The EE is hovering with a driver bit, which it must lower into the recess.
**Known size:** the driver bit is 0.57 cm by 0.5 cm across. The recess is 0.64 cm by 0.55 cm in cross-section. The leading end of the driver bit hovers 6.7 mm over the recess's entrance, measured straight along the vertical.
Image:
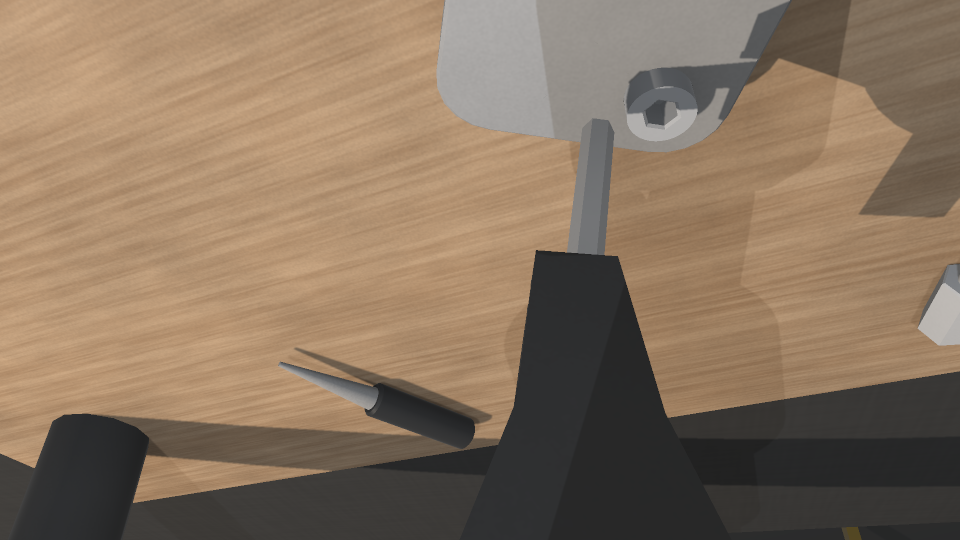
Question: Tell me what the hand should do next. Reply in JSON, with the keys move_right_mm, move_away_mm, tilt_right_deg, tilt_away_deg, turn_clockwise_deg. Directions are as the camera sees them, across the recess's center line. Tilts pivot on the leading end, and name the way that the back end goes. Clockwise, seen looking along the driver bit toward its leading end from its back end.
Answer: {"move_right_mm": 11.5, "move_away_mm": 5.6, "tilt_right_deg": 8, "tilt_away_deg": 2, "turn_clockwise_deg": 7}
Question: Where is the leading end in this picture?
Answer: (598, 128)
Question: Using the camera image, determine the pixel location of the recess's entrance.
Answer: (661, 114)
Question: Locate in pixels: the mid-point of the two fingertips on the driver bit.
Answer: (566, 296)
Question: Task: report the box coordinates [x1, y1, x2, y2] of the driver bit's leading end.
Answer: [583, 117, 613, 140]
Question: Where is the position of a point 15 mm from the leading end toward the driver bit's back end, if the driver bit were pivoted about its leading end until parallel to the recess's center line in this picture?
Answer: (605, 188)
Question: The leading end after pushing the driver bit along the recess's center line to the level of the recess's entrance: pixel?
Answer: (595, 104)
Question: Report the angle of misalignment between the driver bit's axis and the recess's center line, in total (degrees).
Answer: 8
